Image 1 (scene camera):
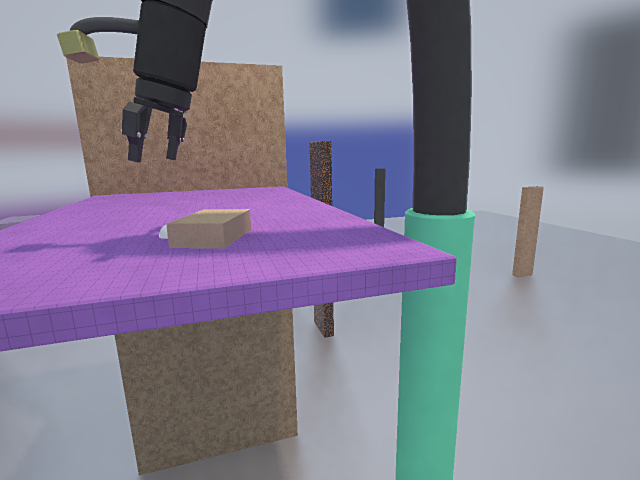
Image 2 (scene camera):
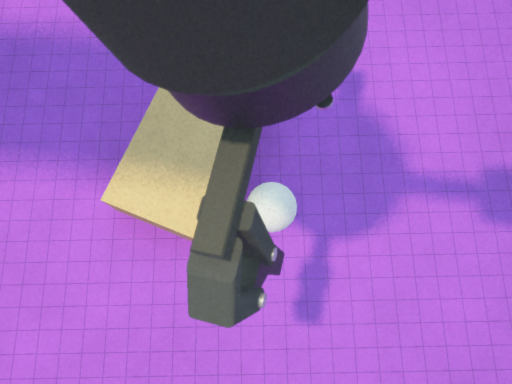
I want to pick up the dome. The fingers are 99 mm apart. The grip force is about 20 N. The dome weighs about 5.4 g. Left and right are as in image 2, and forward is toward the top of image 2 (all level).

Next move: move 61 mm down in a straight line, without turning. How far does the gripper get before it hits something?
All the way
